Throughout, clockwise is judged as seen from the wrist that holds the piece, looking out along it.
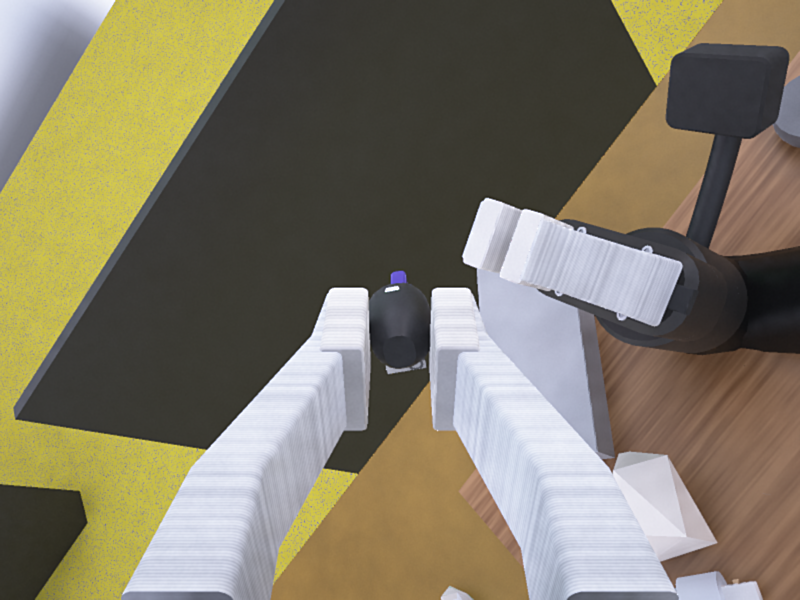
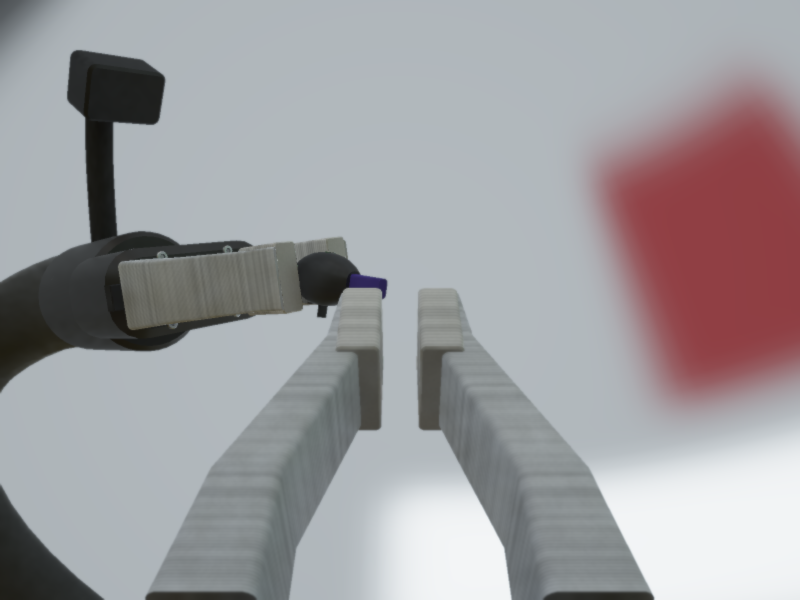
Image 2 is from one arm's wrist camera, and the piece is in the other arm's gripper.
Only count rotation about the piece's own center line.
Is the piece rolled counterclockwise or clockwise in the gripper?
Counterclockwise
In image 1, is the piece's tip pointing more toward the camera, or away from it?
Away
